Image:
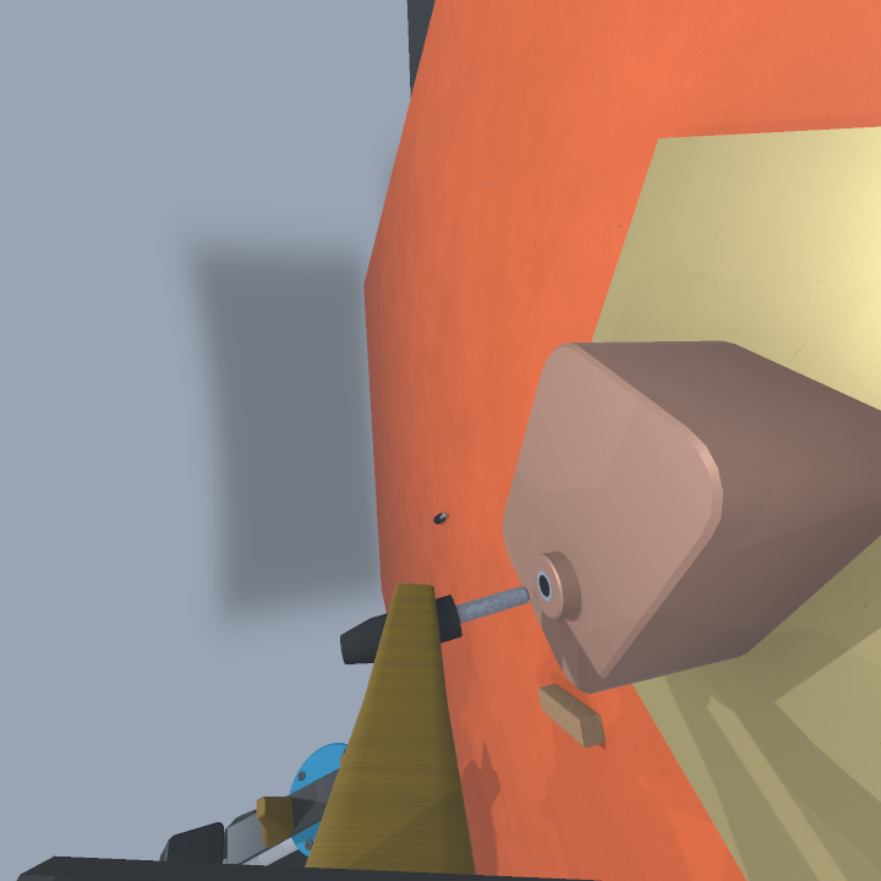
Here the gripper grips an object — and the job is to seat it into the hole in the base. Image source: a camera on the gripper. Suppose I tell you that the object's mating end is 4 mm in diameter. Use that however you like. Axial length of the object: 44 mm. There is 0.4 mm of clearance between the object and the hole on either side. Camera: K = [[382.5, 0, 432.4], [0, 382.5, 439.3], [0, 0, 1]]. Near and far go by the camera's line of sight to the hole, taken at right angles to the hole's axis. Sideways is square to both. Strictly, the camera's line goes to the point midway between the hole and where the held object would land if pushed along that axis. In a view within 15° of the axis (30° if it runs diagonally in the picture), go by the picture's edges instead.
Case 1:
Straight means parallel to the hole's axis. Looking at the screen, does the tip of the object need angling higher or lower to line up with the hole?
Lower
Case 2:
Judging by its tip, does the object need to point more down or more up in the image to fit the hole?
down
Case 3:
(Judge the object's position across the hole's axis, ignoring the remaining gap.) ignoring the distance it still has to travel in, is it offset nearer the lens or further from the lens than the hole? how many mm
further from the lens, 7.4 mm
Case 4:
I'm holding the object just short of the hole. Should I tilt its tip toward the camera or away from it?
Away from the camera.
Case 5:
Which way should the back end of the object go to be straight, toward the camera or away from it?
Toward the camera, by 6.4°.
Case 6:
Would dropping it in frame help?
No
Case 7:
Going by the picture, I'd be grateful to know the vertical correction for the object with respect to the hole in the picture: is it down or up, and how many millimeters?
Up, 1.0 mm
